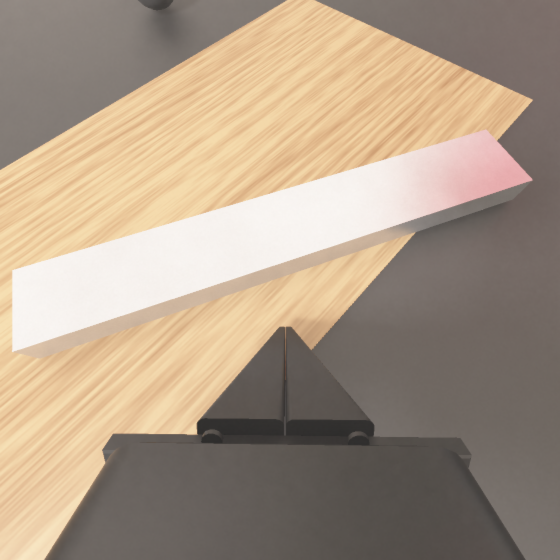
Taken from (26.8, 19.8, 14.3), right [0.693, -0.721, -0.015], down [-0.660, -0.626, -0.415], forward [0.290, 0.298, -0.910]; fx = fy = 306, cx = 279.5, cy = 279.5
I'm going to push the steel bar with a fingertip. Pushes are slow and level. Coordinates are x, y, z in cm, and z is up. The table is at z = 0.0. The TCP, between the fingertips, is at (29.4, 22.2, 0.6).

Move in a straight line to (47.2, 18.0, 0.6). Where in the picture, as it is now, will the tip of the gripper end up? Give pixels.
(549, 165)

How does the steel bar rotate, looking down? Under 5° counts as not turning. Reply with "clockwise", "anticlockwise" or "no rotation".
no rotation

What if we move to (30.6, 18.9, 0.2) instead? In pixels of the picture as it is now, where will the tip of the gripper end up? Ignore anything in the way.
(357, 367)

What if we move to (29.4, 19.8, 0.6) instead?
(325, 371)

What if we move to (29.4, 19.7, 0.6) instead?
(327, 373)

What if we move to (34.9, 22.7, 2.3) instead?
(358, 233)

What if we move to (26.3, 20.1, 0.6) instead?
(269, 424)
